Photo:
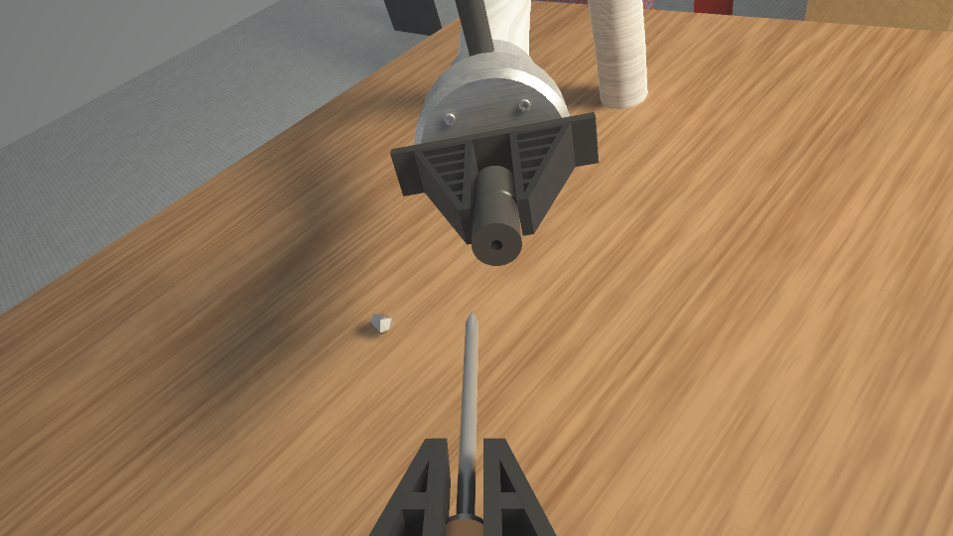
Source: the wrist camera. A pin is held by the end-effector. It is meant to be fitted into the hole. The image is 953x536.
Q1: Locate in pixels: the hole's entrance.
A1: [496, 245]
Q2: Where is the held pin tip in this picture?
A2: [472, 311]
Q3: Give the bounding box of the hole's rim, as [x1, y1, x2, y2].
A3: [490, 240, 502, 250]
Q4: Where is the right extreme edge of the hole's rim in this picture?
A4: [502, 245]
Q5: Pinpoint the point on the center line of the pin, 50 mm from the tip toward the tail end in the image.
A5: [467, 466]
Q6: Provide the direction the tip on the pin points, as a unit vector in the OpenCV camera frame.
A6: [0.02, -0.57, 0.82]
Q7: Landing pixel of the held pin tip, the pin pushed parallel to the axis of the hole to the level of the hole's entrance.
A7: [474, 244]
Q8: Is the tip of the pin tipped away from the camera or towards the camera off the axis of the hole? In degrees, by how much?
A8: 0°
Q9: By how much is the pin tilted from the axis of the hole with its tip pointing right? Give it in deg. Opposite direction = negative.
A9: 0
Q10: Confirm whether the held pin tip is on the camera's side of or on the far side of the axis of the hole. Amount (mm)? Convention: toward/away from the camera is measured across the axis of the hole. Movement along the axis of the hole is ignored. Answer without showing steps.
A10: 0 mm
